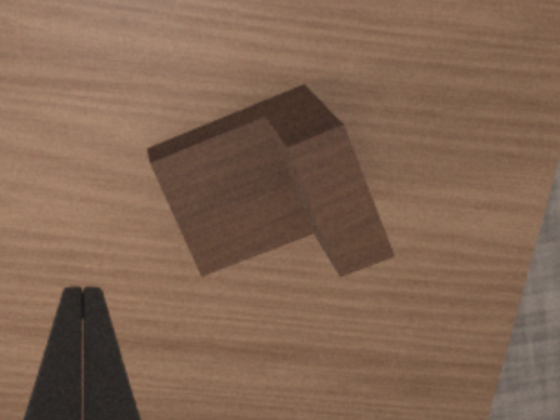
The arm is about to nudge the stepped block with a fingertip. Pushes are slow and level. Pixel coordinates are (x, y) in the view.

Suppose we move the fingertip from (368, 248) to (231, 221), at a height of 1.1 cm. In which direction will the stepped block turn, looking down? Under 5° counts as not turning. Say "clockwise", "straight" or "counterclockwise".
clockwise
